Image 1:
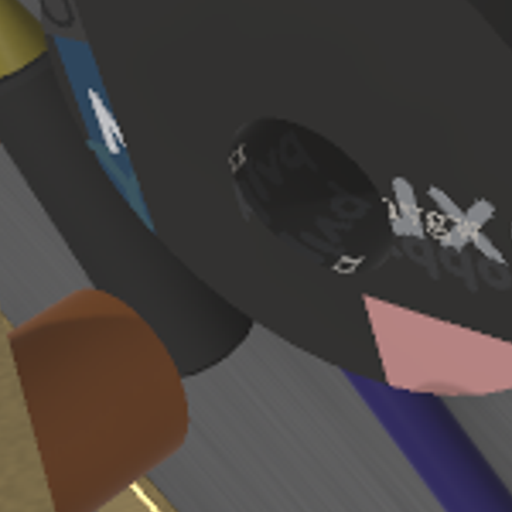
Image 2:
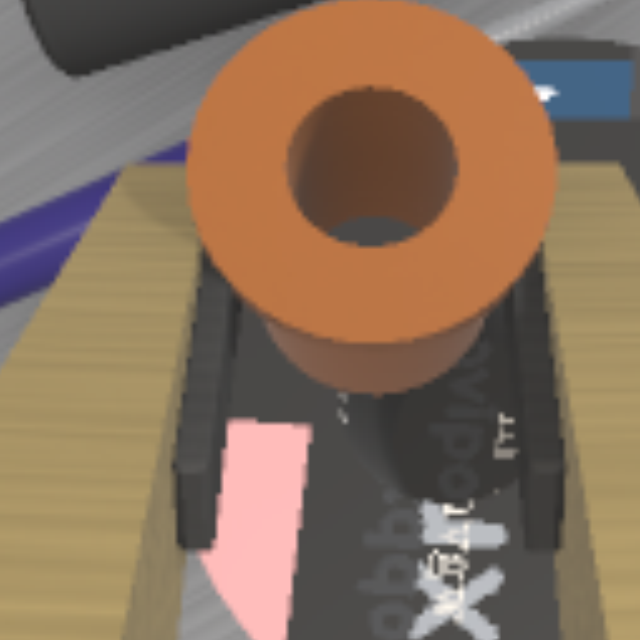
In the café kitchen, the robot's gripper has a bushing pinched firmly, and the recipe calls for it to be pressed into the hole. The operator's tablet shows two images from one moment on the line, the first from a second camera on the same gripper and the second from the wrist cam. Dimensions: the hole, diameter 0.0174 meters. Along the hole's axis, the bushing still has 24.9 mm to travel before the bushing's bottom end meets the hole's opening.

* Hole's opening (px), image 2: (450, 394)
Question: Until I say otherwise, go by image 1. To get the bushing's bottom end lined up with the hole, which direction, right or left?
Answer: Right
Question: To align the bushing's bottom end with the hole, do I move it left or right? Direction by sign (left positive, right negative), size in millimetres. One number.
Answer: -1.6
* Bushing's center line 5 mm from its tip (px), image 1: (77, 402)
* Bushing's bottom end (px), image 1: (120, 373)
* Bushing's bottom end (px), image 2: (374, 283)
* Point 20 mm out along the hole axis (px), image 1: (176, 340)
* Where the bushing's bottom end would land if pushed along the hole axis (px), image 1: (287, 193)
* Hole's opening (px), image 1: (308, 196)
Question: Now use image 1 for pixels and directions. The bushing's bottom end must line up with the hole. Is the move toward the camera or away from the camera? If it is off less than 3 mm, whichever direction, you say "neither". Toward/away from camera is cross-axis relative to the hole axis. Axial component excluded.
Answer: neither
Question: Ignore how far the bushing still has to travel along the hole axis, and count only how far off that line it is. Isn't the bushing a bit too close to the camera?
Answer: No
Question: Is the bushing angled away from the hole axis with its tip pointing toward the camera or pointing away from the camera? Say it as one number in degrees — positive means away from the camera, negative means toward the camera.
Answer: 8
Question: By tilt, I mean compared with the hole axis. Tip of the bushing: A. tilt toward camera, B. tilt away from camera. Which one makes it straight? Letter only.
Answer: A
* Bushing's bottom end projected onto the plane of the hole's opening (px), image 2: (448, 363)
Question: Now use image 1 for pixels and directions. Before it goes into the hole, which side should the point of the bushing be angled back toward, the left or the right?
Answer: It should be angled back toward the left.
